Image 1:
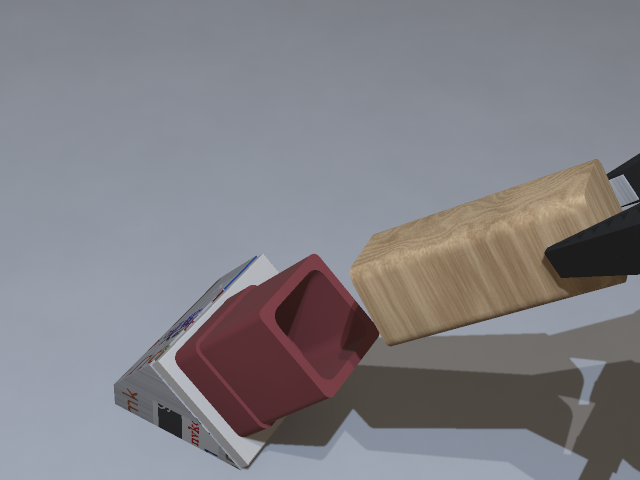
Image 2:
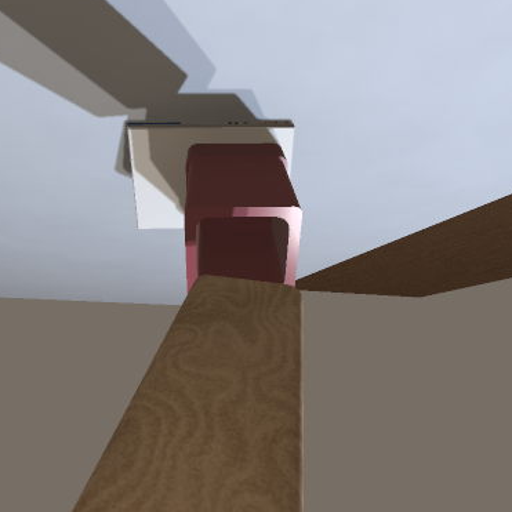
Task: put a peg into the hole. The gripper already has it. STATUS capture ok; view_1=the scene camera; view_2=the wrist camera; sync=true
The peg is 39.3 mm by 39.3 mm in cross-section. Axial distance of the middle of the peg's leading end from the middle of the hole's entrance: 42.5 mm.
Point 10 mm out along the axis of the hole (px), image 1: [335, 317]
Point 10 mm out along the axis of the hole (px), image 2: [243, 269]
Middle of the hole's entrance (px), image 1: [322, 323]
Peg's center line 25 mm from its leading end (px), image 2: [233, 375]
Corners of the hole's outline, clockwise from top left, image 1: [316, 264], [370, 330], [328, 385], [269, 316]
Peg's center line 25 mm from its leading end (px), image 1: [433, 273]
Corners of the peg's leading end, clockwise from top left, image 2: [192, 272], [304, 286], [295, 384], [191, 366]
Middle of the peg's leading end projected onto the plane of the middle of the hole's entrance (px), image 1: [322, 319]
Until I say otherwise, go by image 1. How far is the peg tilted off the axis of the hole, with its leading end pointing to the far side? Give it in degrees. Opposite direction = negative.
-15
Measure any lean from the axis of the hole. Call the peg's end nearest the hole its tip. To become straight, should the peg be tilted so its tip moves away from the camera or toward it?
It should be tilted so its tip moves away from the camera.
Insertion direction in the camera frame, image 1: [-0.61, 0.36, 0.71]
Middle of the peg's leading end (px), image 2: [244, 328]
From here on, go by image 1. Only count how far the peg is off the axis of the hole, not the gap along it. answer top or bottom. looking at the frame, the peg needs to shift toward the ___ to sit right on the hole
bottom
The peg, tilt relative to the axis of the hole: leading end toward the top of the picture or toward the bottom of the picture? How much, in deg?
8 deg up
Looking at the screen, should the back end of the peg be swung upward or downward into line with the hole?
upward
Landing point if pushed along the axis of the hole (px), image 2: [237, 257]
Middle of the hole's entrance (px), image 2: [241, 255]
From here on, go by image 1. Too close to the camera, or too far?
Too far.
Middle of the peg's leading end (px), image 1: [382, 289]
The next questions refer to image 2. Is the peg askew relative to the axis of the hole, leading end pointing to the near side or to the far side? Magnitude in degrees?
14 deg to the far side
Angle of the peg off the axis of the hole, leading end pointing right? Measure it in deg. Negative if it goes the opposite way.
+10
